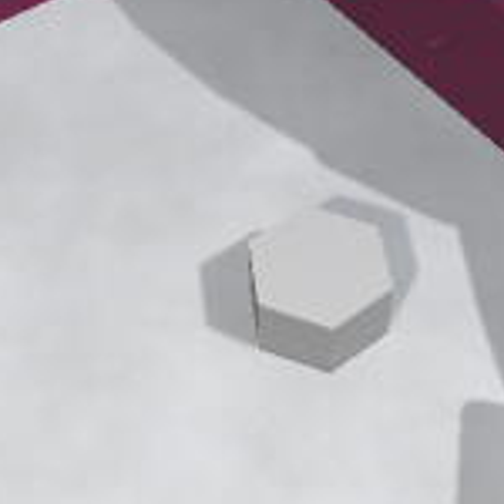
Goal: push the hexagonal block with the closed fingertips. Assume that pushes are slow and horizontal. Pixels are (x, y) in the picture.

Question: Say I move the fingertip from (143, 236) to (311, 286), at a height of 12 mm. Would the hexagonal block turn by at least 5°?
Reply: No.
